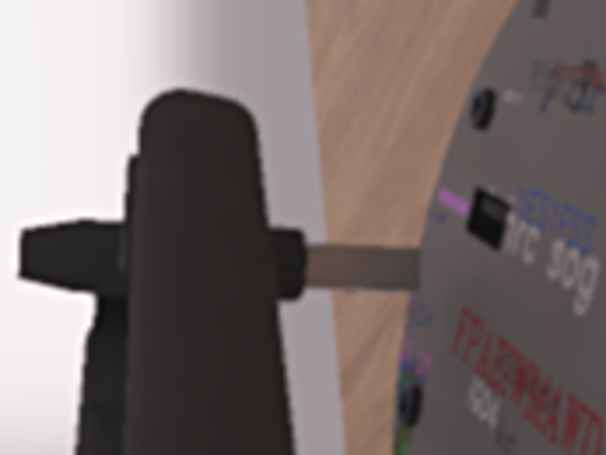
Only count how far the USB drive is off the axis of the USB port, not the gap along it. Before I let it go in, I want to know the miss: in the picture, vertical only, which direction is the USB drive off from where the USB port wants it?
Down
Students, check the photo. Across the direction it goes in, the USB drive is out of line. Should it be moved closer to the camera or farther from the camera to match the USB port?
Closer
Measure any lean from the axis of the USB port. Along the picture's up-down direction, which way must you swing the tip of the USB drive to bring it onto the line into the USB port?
Downward
